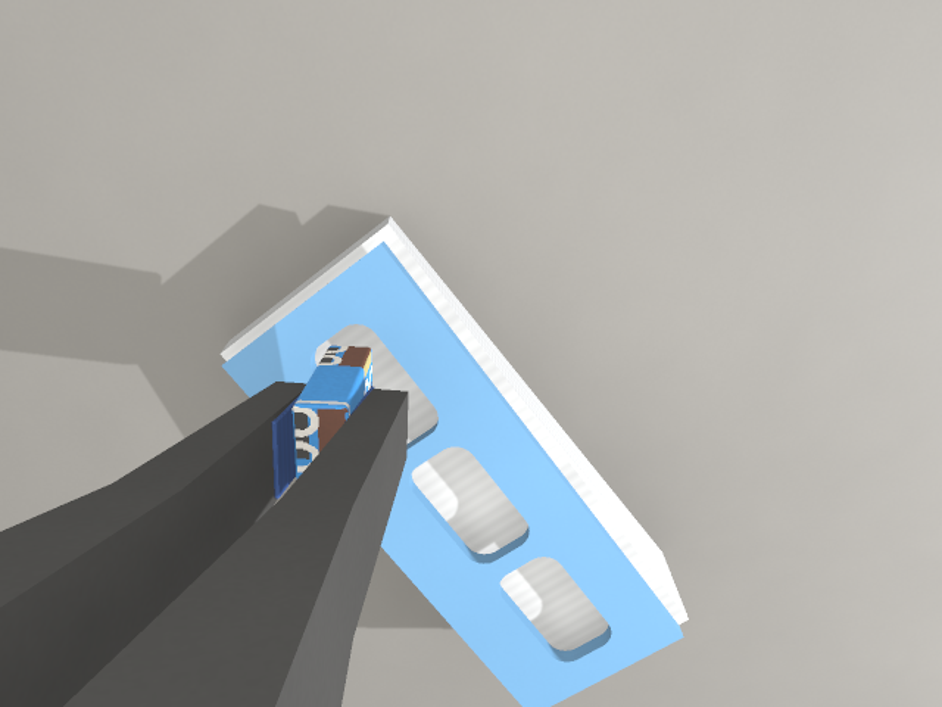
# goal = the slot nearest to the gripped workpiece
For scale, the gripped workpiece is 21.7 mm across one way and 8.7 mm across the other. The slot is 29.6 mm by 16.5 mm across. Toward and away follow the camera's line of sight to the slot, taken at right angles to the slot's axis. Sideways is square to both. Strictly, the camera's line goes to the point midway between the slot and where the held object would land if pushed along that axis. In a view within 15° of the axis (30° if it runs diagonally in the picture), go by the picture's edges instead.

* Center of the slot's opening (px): [374, 391]
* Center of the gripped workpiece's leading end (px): [351, 396]
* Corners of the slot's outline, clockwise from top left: [300, 359], [360, 315], [447, 423], [387, 462]
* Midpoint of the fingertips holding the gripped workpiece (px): [344, 417]
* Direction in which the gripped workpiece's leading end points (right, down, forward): [0.00, -0.36, 0.93]
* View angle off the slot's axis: 24°
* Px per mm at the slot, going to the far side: 4.3
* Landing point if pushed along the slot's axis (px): [359, 382]
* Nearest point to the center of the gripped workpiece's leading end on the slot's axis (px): [367, 405]
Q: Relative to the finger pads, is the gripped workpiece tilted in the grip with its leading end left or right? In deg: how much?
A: 5° left
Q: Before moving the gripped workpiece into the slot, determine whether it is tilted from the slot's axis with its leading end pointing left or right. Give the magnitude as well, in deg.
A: 4° left
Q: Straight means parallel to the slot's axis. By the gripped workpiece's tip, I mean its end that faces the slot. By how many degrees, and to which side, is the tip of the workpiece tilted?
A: 4° to the left
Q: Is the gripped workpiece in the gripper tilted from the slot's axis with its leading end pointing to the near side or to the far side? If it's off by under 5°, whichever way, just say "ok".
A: ok
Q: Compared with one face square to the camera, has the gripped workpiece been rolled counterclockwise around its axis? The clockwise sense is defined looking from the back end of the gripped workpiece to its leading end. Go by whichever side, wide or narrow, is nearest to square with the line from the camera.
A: Yes
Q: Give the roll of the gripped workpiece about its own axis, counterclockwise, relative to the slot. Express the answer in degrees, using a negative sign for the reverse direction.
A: -39
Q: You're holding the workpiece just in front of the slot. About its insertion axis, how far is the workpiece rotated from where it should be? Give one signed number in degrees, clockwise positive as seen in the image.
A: +39°
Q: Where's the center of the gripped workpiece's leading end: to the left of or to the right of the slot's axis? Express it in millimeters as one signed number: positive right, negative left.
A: -3.8
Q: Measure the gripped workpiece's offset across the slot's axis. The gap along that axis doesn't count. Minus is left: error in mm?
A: -3.8 mm
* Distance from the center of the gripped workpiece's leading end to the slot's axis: 3.8 mm
